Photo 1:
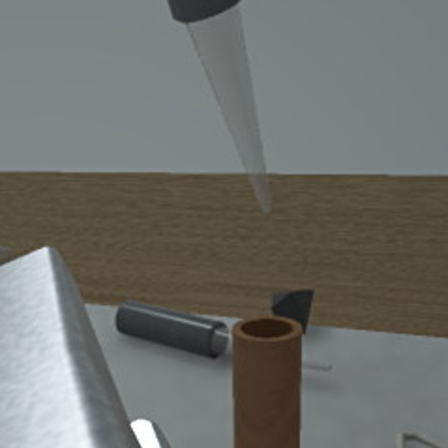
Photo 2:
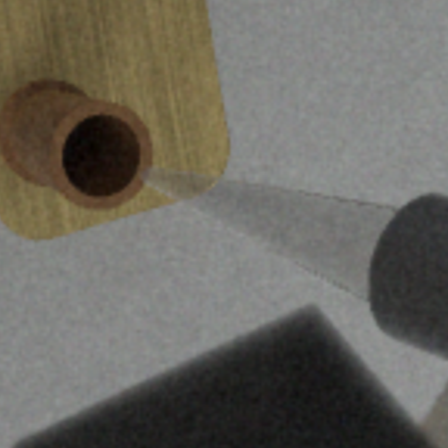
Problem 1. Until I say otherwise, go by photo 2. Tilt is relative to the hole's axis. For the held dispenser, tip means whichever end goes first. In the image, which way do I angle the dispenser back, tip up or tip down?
Tip down
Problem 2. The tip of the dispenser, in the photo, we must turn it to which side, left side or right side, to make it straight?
right
